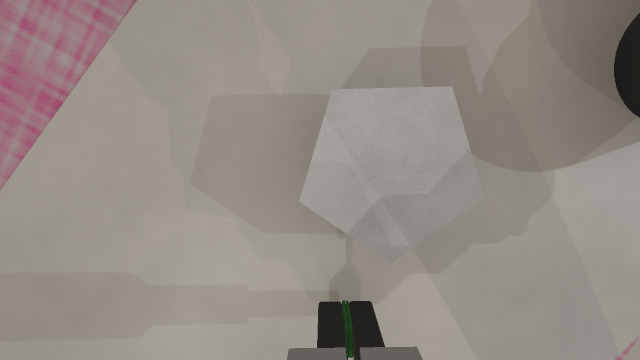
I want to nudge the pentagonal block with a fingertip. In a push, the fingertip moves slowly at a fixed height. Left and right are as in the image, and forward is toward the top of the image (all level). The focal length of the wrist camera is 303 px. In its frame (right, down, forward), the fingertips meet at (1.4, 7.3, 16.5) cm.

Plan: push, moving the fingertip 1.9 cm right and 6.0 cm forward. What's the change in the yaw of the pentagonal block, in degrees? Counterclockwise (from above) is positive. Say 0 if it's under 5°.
15

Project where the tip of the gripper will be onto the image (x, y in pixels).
(382, 205)

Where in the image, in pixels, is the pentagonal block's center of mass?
(381, 165)

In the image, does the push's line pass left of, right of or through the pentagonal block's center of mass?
Right of it
